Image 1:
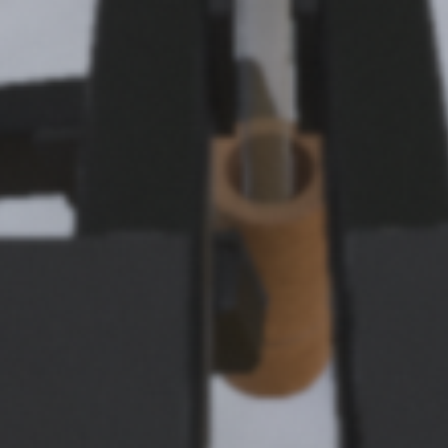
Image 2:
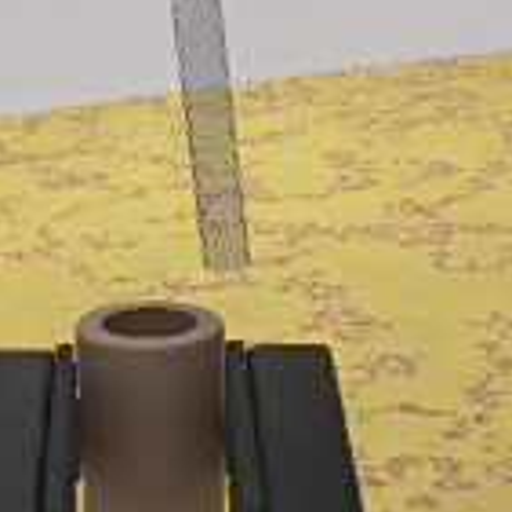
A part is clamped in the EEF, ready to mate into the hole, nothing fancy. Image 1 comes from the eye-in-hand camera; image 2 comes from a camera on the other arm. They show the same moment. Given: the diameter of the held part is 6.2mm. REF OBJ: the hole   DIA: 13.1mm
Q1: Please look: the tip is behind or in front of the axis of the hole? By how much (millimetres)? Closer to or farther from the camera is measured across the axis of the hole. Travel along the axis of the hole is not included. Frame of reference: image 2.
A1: behind, 0.8 mm

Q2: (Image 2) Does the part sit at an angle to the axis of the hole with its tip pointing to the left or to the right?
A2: right

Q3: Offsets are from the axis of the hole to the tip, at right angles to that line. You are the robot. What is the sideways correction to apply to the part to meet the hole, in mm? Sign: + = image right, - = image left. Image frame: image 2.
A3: -10.3 mm

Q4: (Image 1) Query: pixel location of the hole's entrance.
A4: (269, 168)

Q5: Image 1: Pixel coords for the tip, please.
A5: (267, 192)

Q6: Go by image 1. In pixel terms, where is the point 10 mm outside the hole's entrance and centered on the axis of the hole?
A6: (269, 123)

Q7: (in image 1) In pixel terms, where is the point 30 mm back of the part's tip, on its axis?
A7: (263, 23)

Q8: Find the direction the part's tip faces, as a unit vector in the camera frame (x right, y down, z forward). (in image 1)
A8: [0.02, 0.81, 0.58]

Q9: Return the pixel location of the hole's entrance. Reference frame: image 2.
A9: (149, 322)

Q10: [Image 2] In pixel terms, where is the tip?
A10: (227, 264)

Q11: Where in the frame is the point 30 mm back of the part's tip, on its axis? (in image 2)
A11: (200, 37)

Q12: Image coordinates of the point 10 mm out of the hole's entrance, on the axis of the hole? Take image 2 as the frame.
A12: (148, 249)

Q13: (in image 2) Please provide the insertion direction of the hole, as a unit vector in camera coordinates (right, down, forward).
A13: [0.01, 0.94, 0.34]

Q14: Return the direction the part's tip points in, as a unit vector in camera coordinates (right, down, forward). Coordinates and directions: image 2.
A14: [0.12, 0.93, 0.36]

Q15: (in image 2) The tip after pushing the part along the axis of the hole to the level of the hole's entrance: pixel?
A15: (227, 319)

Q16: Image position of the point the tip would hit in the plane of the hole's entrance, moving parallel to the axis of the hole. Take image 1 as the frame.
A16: (267, 226)

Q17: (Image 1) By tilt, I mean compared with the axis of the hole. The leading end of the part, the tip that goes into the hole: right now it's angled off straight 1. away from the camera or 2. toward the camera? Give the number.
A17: 2
